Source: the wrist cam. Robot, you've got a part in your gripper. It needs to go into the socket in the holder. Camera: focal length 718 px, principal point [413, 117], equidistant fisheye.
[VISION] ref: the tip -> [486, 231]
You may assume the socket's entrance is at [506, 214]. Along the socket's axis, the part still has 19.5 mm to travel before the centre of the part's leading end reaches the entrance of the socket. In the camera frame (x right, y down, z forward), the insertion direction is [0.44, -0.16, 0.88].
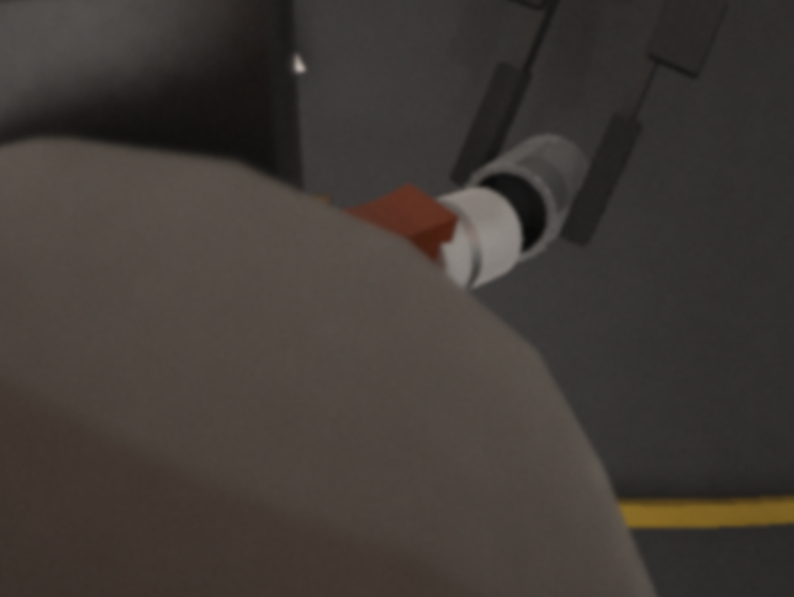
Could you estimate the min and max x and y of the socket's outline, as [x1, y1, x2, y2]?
[467, 173, 546, 253]

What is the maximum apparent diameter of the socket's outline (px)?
83

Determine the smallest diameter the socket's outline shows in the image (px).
75

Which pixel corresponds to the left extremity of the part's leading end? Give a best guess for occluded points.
[454, 222]

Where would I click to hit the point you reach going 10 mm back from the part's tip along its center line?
[456, 242]

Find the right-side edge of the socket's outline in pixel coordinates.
[546, 219]

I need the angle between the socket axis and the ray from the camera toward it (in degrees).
25

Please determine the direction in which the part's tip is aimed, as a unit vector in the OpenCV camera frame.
[0.71, -0.12, 0.70]

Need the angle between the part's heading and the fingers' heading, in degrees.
46

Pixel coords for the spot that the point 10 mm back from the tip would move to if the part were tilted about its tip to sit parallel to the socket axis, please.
[469, 245]

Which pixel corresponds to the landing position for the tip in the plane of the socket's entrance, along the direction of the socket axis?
[514, 207]

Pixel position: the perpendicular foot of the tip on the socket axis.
[477, 238]

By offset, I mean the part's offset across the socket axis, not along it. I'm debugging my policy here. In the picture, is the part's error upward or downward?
Upward

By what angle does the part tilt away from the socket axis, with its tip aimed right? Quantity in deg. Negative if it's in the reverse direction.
19

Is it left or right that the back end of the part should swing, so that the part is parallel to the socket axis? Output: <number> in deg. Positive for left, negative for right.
-19

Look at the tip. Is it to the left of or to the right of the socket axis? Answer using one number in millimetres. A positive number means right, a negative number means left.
2.1

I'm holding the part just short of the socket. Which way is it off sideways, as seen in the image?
Right.

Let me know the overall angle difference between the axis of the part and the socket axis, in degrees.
19
